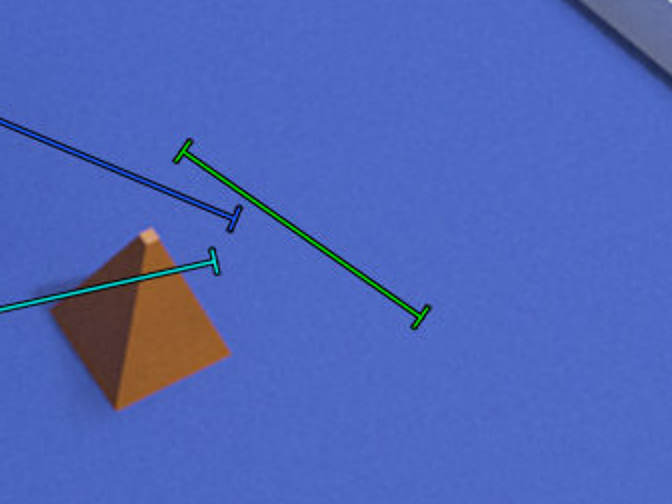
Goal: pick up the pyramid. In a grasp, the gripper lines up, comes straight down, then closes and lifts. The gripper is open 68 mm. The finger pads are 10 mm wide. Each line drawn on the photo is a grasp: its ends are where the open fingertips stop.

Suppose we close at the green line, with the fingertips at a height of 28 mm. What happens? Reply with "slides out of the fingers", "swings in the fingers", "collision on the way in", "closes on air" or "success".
closes on air
